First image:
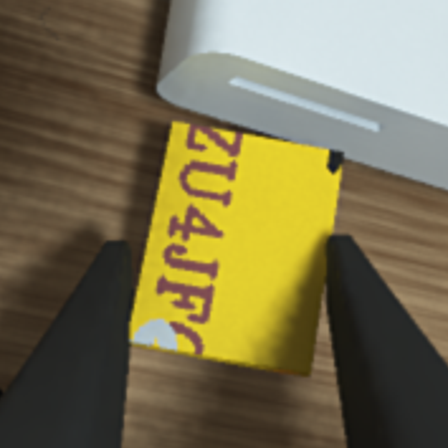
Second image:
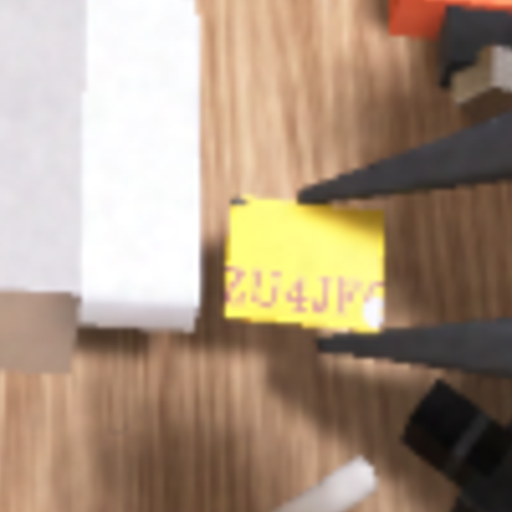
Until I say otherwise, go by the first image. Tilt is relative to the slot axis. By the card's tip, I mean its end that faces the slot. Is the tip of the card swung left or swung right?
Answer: It's swung right.
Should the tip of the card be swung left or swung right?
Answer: It should be swung left.
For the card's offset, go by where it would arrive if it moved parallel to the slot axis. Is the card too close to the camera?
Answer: Yes.
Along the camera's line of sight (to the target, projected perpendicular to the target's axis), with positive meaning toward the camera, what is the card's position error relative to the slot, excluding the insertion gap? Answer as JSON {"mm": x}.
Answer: {"mm": 2}
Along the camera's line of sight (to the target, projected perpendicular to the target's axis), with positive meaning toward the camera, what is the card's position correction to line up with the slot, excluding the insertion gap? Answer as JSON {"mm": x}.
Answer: {"mm": -2}
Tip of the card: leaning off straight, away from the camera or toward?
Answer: Away
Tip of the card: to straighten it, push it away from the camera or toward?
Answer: Toward
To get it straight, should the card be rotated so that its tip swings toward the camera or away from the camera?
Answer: Toward the camera
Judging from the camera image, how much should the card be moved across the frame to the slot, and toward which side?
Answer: 7 mm toward the right
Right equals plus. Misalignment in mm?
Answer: -7 mm
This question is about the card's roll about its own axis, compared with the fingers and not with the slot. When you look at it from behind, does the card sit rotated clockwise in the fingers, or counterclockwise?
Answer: clockwise
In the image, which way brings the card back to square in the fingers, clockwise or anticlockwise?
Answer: anticlockwise
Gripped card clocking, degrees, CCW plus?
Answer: -4°
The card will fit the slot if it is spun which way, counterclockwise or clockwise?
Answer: clockwise
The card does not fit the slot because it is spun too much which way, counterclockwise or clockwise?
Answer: counterclockwise
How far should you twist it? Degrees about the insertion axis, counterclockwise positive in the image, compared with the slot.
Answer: -23
